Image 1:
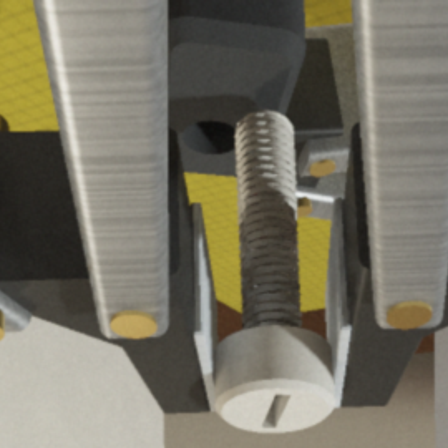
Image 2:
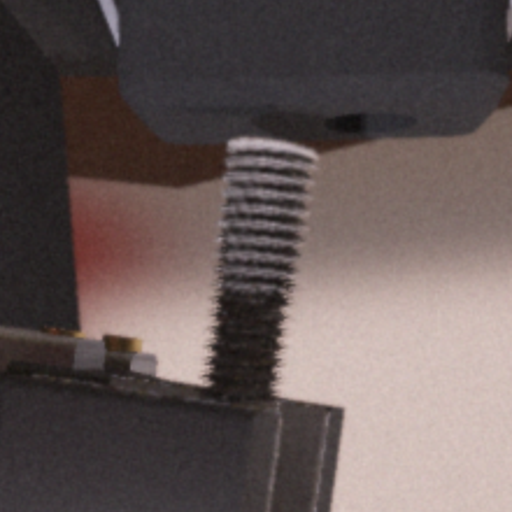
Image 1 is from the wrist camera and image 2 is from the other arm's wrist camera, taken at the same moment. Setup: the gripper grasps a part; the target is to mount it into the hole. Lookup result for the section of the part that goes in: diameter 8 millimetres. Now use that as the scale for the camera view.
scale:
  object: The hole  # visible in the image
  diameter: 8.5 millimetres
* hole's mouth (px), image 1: (212, 138)
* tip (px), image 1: (264, 130)
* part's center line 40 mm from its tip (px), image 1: (275, 407)
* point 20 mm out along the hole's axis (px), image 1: (215, 276)
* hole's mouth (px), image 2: (369, 123)
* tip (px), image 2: (274, 146)
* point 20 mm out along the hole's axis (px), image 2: (375, 348)
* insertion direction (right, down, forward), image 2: [-0.02, -1.00, 0.02]
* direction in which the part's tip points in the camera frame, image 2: [0.14, -0.99, 0.00]
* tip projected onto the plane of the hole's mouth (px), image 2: (273, 110)
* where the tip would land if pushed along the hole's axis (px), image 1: (263, 108)
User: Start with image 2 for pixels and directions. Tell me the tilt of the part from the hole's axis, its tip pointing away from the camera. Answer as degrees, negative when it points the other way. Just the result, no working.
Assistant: -1.4
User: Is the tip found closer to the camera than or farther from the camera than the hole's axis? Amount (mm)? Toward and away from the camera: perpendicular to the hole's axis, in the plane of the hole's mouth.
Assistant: closer, 6 mm
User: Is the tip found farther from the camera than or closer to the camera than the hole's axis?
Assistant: closer
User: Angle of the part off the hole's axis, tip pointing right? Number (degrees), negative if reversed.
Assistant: 9.3
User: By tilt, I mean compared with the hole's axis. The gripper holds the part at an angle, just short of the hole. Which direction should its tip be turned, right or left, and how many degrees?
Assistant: Left, 9.3 degrees
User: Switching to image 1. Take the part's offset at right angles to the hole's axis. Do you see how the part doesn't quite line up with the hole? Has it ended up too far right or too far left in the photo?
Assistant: It's ended up too far right.
